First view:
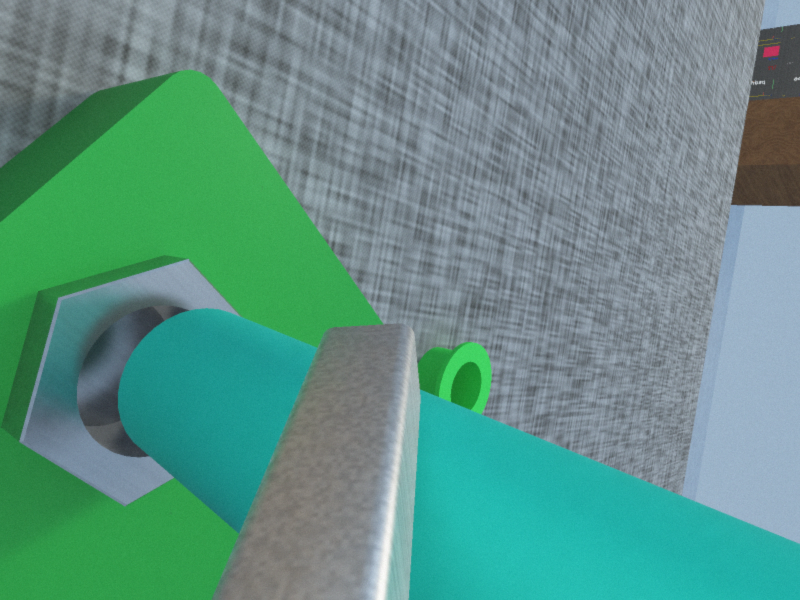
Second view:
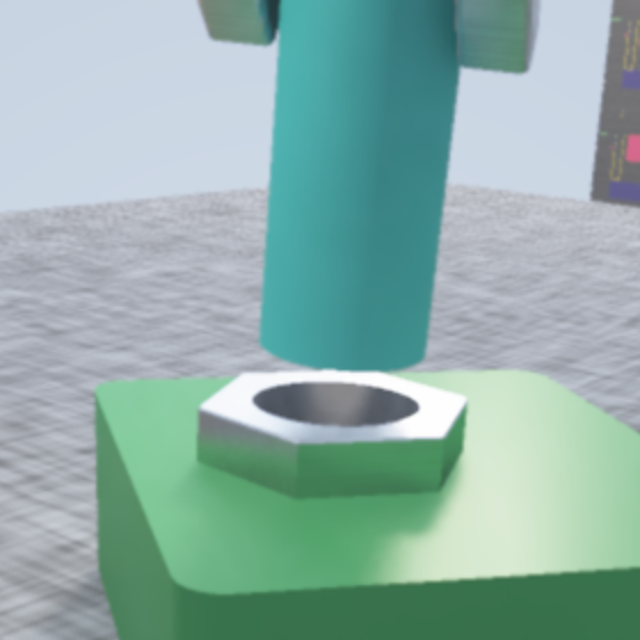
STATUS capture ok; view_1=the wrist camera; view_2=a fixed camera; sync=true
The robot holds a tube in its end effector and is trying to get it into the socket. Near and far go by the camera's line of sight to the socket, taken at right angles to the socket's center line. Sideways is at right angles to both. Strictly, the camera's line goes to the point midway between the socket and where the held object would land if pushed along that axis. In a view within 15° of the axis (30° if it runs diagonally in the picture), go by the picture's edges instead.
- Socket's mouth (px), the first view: (158, 381)
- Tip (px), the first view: (198, 384)
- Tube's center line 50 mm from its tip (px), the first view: (413, 514)
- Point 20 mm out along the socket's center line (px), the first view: (222, 409)
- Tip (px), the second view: (342, 345)
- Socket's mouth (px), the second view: (336, 402)
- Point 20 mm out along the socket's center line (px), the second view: (342, 275)
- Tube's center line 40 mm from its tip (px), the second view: (367, 80)
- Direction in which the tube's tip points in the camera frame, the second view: [-0.08, 0.90, 0.44]
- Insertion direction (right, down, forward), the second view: [-0.04, 0.93, 0.37]
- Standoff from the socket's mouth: 0.85 cm
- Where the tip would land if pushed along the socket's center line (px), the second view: (339, 397)
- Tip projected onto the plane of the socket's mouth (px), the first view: (173, 374)
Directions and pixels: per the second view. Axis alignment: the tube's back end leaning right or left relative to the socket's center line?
Right
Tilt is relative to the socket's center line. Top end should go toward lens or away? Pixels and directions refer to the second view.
away
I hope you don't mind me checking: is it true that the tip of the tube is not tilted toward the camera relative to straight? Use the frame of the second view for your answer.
Yes
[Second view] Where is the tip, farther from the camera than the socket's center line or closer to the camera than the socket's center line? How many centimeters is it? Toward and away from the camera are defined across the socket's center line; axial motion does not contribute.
Farther, 0.28 cm
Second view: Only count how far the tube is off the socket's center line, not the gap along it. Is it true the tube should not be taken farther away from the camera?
Yes
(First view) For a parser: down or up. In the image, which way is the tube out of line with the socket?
up
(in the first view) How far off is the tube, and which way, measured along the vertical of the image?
2.1 mm toward the top
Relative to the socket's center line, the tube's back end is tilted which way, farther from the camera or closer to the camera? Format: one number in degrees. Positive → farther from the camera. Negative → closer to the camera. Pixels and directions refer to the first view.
0
